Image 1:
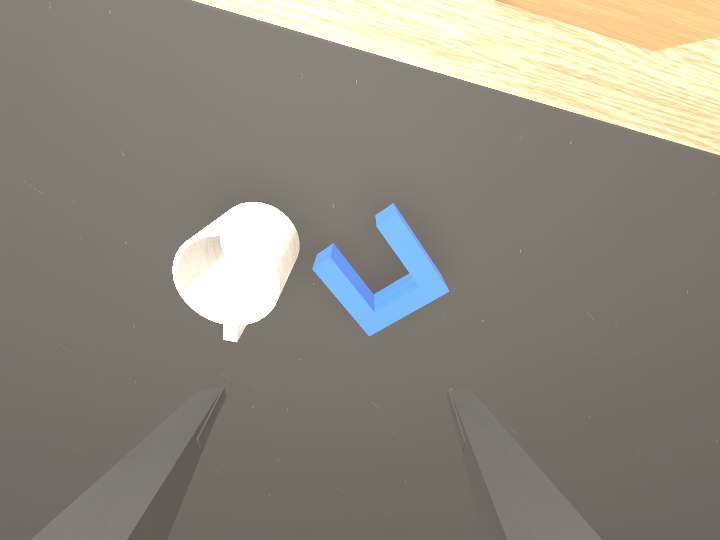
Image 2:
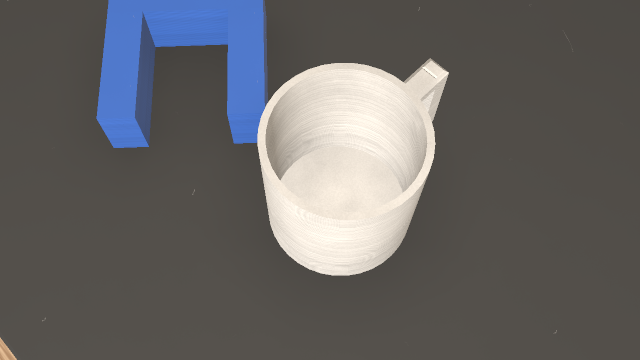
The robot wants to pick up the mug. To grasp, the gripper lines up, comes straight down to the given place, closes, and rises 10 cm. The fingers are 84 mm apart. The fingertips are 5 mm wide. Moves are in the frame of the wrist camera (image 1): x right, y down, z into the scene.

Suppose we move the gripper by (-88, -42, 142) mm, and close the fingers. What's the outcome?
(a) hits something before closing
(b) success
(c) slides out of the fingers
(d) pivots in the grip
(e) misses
b
